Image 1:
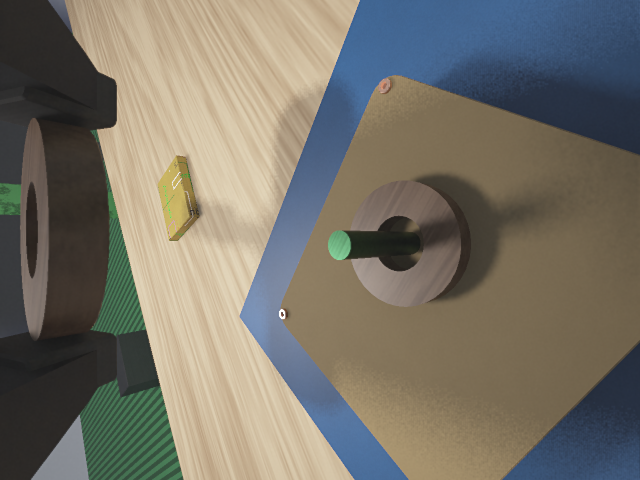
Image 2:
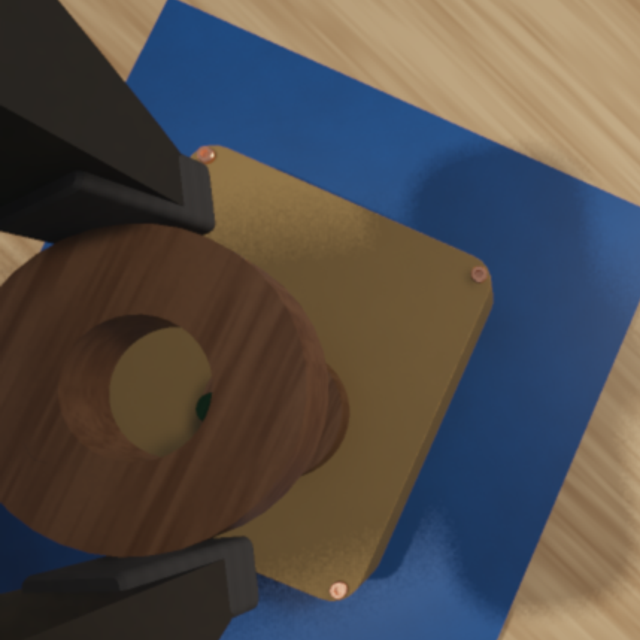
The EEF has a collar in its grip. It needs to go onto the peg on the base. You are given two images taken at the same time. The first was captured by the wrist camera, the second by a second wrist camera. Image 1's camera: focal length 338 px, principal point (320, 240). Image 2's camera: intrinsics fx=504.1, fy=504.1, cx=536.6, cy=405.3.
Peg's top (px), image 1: (339, 245)
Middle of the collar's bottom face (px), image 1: (81, 230)
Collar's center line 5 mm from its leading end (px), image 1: (52, 230)
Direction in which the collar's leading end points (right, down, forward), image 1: [0.70, -0.01, 0.72]
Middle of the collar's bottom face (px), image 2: (178, 392)
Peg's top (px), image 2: (212, 408)
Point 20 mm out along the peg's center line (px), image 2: (158, 405)
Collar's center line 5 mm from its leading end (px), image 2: (154, 389)
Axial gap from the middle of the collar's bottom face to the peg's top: 56.0 mm
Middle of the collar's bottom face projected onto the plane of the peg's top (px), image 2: (319, 407)
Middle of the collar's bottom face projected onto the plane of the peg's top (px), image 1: (279, 232)
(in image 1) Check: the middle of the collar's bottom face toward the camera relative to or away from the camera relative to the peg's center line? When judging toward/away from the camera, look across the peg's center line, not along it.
Away
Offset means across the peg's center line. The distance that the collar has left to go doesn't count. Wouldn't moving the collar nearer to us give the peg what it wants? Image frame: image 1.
Yes
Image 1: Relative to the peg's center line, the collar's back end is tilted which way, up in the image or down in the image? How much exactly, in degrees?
0°
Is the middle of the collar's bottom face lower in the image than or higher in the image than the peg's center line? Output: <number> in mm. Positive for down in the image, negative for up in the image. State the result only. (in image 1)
-3.9
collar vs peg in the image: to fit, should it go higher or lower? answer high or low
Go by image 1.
low
